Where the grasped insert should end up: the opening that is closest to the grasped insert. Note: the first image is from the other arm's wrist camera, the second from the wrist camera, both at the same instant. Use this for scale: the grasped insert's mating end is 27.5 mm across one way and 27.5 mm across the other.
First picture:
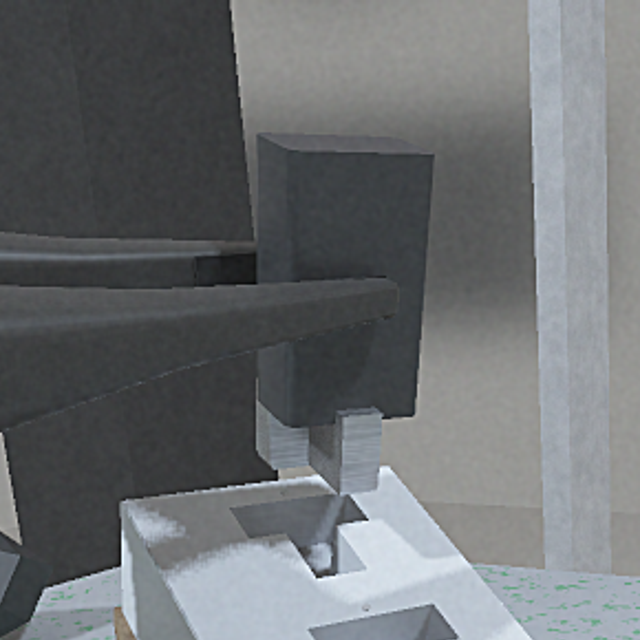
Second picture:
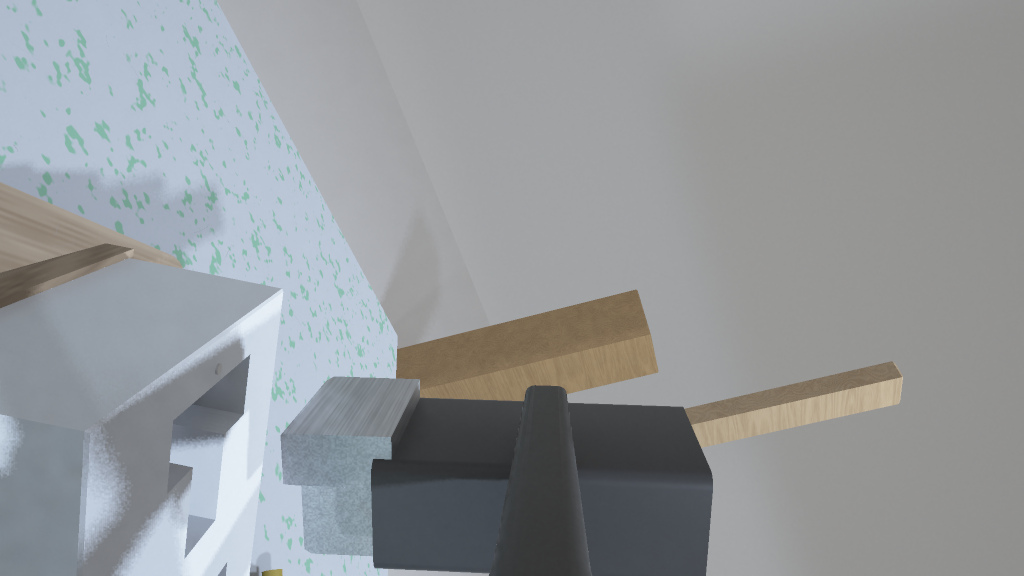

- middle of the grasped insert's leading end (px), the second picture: (308, 472)
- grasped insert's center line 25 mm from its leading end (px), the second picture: (443, 477)
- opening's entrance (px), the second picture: (208, 463)
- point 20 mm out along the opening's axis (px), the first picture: (323, 464)
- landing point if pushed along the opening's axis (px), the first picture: (326, 532)

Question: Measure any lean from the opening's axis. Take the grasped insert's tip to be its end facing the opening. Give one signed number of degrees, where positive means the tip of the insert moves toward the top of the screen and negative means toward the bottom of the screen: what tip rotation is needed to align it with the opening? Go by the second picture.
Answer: 9

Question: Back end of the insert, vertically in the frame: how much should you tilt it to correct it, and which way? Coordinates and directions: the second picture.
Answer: 9°, down
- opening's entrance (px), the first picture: (315, 535)
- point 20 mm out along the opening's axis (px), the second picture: (316, 485)
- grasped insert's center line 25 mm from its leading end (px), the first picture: (338, 364)
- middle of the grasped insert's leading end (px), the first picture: (334, 470)
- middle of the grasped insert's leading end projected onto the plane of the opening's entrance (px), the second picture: (215, 453)

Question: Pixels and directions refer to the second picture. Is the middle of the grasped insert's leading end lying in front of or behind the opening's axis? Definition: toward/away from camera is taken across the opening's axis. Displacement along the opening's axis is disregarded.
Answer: behind

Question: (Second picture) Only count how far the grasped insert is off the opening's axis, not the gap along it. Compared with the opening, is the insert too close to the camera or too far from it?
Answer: Too far

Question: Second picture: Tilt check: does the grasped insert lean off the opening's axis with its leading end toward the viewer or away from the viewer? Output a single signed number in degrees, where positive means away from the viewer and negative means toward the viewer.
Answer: 5

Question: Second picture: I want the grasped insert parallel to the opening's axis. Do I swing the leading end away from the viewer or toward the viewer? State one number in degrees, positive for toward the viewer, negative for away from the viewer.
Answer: 5

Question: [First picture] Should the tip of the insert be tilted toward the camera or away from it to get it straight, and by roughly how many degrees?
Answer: Away from the camera, 9°
